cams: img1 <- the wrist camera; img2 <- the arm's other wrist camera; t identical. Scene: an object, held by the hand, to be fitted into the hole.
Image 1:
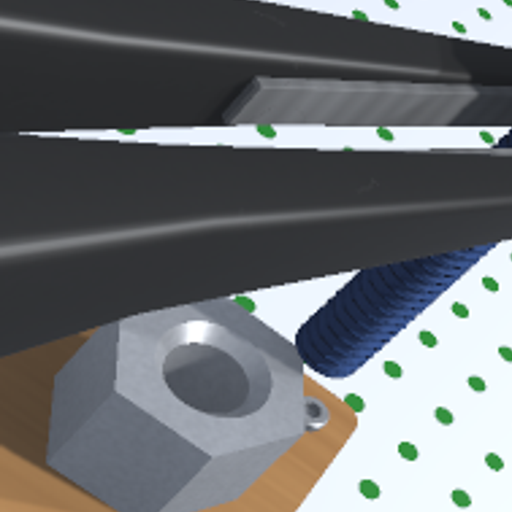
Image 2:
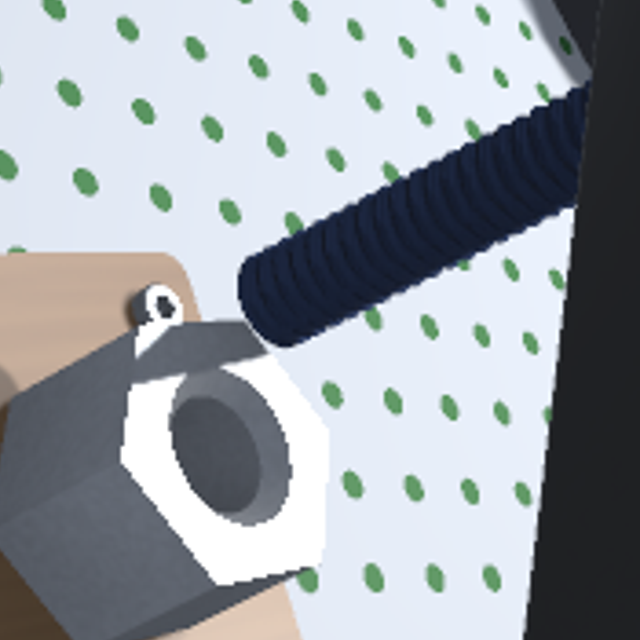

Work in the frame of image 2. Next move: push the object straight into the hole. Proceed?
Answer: No. Move the object 8.0 mm down in the image and 9.9 mm closer to the camera. Then slide it straight in.
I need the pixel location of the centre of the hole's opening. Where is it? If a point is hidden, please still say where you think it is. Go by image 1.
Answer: [215, 369]
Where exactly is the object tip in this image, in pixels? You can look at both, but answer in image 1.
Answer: [326, 350]
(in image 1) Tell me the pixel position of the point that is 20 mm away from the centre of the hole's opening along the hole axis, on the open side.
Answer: [323, 256]
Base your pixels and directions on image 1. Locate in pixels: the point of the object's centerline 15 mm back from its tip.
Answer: [407, 276]
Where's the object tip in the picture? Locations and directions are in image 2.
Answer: [269, 302]
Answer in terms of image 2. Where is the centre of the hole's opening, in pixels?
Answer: [232, 445]
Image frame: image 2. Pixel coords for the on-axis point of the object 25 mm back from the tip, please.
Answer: [530, 169]
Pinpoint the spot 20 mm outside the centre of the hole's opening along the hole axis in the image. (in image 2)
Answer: [443, 334]
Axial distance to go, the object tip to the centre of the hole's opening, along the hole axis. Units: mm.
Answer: 1.3 mm
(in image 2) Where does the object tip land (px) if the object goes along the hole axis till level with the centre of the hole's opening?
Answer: [257, 309]
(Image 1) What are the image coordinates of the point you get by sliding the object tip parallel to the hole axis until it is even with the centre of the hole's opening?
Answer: [320, 357]
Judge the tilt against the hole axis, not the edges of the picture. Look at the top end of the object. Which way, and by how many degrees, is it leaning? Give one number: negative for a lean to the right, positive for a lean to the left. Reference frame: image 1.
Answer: -2°
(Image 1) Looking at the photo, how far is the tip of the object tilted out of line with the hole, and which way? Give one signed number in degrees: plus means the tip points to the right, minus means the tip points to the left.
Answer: -2°
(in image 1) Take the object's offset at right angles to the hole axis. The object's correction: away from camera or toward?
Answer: Toward the camera.
